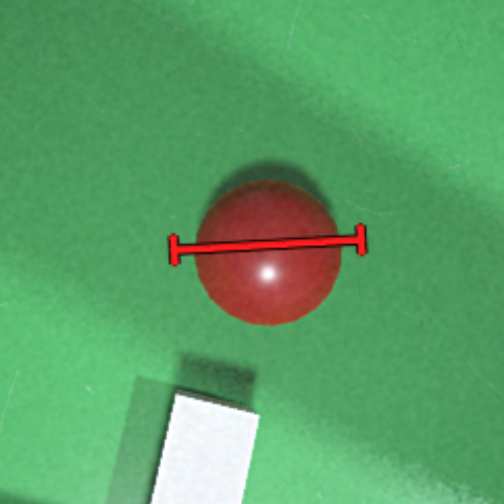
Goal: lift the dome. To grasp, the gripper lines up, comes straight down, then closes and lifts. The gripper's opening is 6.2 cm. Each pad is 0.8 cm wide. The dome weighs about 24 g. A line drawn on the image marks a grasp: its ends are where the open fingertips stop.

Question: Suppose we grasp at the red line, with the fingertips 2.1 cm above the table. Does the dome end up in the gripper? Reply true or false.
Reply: false
